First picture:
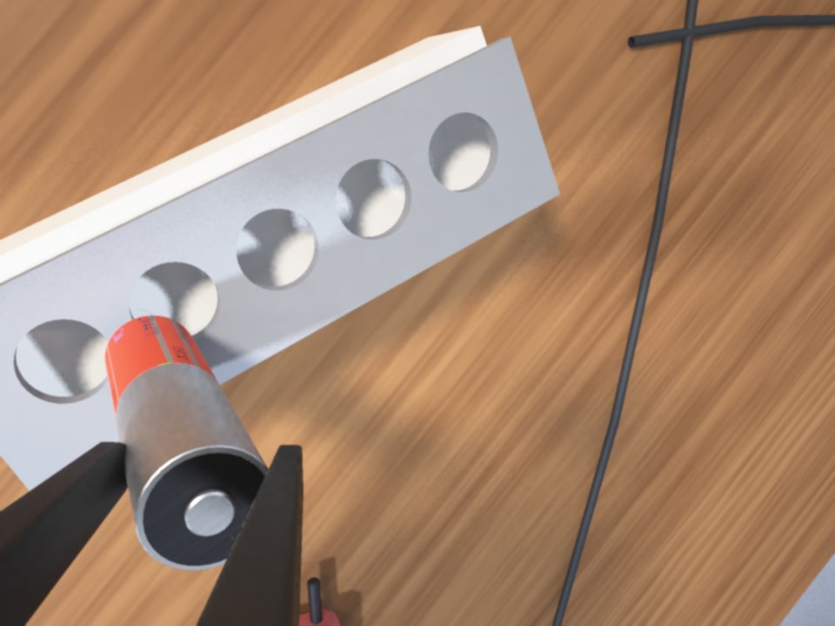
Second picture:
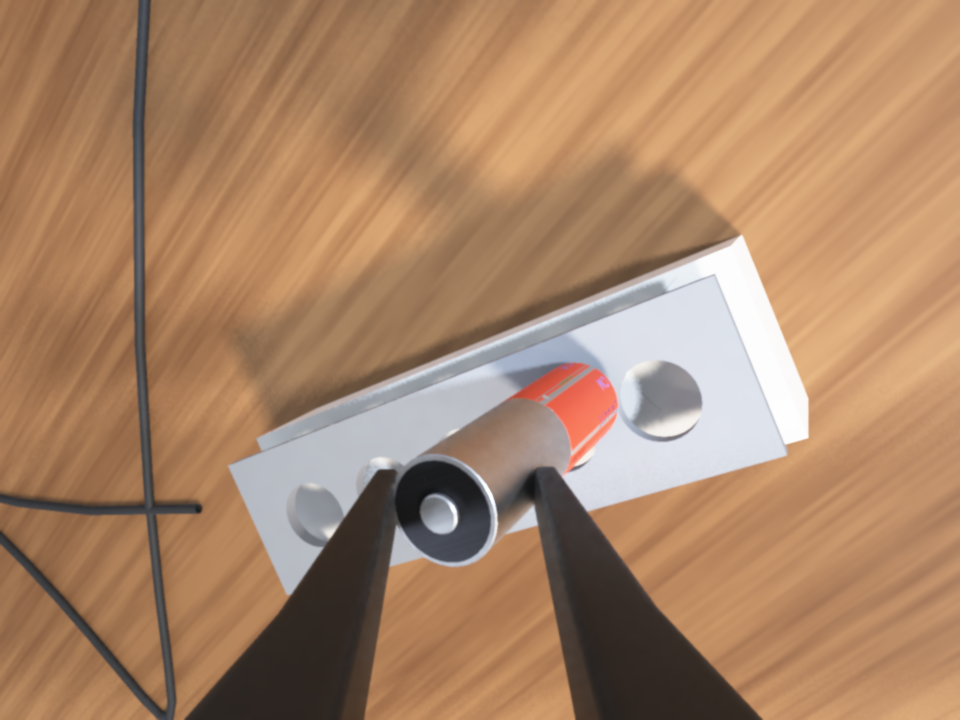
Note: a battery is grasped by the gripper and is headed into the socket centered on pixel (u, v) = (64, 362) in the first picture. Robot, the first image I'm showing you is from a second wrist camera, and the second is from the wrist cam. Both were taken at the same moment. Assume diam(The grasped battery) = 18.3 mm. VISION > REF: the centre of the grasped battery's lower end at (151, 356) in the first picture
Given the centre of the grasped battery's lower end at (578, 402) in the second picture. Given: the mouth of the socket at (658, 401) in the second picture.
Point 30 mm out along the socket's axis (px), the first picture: (53, 419)
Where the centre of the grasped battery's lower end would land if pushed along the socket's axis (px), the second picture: (583, 397)
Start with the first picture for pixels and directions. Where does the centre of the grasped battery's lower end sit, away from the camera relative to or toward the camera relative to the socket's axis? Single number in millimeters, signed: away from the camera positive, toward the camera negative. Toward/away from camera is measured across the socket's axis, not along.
-2.7
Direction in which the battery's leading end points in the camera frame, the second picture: [0.43, -0.21, 0.87]
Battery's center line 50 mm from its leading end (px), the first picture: (190, 460)
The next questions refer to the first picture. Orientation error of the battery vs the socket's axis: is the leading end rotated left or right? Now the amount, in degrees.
Left, 4°
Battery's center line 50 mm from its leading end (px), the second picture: (483, 478)
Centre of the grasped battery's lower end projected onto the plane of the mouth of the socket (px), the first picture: (150, 349)
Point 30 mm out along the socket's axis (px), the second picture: (631, 444)
